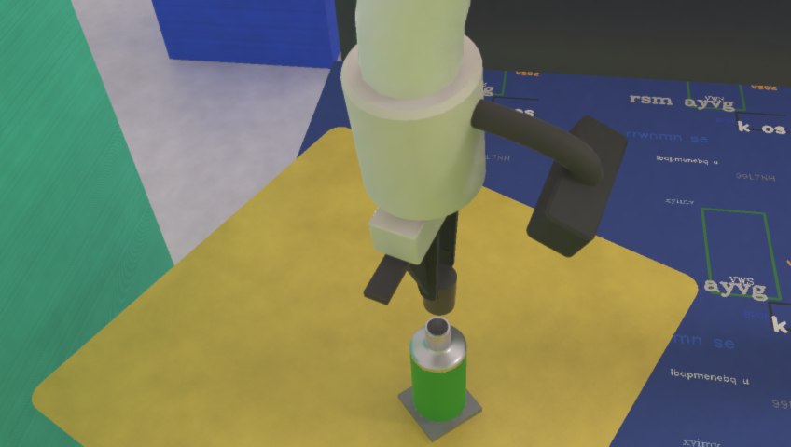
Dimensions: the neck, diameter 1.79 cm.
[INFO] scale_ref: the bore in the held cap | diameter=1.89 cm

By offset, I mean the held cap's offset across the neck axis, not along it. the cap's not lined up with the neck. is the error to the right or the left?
to the right

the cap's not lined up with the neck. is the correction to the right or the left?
to the left

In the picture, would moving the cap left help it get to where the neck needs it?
Yes

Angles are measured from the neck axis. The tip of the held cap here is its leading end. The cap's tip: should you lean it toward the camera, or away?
toward

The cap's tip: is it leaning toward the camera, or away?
away

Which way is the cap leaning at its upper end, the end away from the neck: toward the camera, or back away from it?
Toward the camera

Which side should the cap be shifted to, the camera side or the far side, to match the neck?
The camera side, 1 mm.

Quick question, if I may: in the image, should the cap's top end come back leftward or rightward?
It should come back 3° leftward.
